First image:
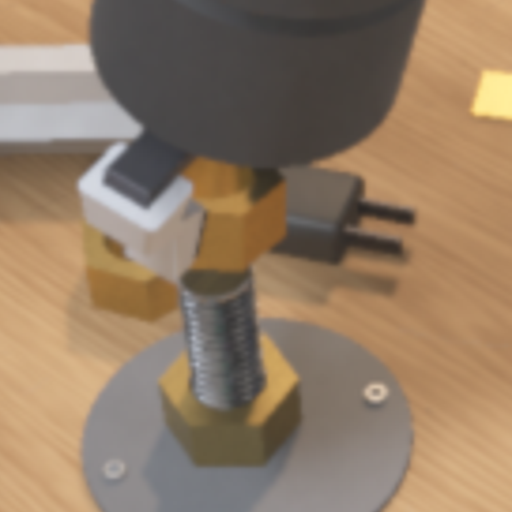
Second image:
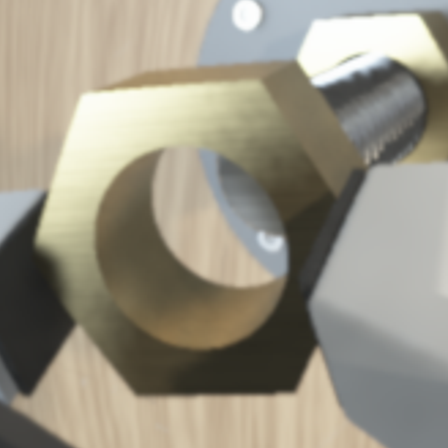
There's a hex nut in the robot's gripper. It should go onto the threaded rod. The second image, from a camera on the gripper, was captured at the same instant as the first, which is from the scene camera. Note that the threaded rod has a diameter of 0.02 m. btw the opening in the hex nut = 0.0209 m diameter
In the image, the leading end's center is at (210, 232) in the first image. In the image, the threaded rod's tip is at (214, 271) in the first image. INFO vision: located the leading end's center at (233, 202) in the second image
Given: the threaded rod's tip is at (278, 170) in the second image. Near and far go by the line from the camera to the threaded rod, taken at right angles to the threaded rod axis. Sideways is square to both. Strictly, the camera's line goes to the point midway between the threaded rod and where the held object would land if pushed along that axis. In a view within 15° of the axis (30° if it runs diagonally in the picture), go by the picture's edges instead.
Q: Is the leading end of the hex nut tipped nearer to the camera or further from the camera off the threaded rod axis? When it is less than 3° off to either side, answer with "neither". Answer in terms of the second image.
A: Further
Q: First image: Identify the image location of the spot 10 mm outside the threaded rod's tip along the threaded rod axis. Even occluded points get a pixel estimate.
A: (211, 242)
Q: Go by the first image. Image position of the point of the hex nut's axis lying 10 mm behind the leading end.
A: (210, 198)
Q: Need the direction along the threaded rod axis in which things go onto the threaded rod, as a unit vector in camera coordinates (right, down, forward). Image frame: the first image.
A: [0.04, 0.67, 0.74]
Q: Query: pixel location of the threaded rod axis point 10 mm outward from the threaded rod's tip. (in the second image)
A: (245, 192)
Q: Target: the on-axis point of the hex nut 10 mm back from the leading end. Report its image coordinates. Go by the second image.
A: (208, 228)
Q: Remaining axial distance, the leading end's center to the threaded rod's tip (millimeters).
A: 14 mm
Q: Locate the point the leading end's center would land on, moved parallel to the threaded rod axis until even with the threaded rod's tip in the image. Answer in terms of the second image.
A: (279, 171)
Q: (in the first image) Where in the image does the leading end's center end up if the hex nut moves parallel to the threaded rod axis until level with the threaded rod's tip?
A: (215, 271)
